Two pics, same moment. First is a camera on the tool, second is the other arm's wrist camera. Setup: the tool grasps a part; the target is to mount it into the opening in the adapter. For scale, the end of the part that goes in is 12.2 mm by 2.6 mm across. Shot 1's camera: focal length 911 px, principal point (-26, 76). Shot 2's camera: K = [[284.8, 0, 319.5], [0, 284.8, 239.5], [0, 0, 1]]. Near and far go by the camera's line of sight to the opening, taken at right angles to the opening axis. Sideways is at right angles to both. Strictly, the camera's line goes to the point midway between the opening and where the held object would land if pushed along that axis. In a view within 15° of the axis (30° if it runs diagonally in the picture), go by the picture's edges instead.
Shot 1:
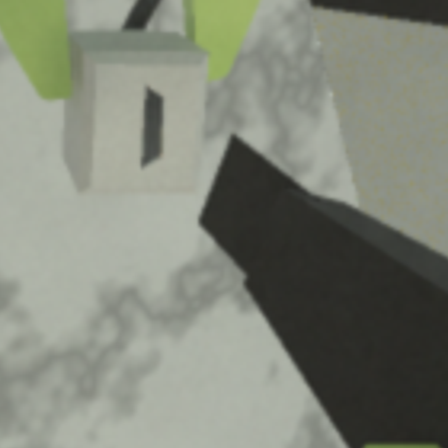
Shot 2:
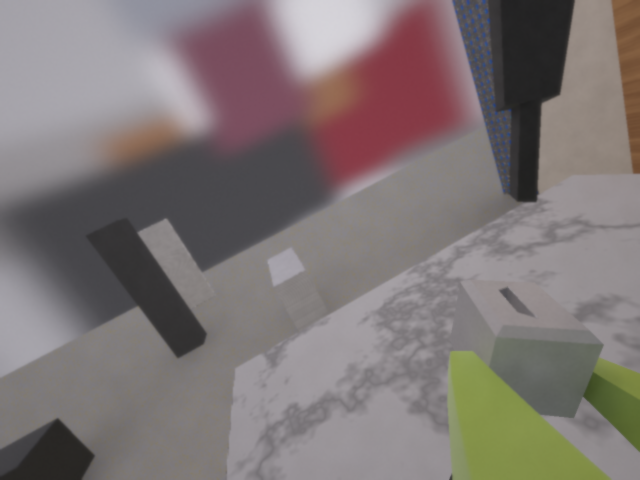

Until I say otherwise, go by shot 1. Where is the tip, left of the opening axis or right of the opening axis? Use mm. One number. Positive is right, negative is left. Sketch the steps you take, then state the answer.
Tip at (223, 179), opening at (153, 127)
Gap along the axis ≈ 22.8 mm
Pushed straight in, it lands at (176, 129)
Its miss has a component of 23.3 px right
Scale that way ≈ 6.83 px/mm
Offset = 23.3 / 6.83 = 3.4 mm
Answer: +3.4
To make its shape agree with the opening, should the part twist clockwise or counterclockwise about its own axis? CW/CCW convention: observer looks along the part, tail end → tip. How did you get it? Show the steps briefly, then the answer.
Across its tip, its midline runs from (207, 219) to (239, 138)
Matched to the opening, that would run from (218, 220) to (227, 136)
So it's rolled about 16° clockwise
Answer: Counterclockwise
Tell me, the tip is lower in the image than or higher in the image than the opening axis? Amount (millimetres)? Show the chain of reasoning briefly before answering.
Tip at (223, 179), opening at (153, 127)
Gap along the axis ≈ 22.8 mm
Pushed straight in, it lands at (176, 129)
Its miss has a component of 2.1 px down in the image
Scale that way ≈ 6.65 px/mm
Offset = 2.1 / 6.65 = 0.3 mm
Answer: Lower, 0.3 mm
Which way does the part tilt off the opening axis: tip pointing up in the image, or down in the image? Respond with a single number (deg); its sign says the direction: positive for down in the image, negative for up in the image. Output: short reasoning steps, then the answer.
Tip at (223, 179)
30 mm back along its center line: (366, 309)
If it were straight, that would be at (324, 287)
The difference has a component of 25.0 px down in the image
At about 10.4 px/mm, that's 25.0 / 10.4 = 2.4 mm
Its tail end leans asin(2.4 / 30) = 5° that way, so its tip points up in the image
Answer: -5
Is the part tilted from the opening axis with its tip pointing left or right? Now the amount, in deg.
Left, 8°
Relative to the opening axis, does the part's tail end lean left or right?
Right
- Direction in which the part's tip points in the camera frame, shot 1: [-0.17, -0.29, 0.94]
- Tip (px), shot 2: (520, 197)
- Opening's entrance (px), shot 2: (514, 300)
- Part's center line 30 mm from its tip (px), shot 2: (526, 20)
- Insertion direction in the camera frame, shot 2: [0.02, 0.94, 0.35]
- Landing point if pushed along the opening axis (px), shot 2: (497, 299)
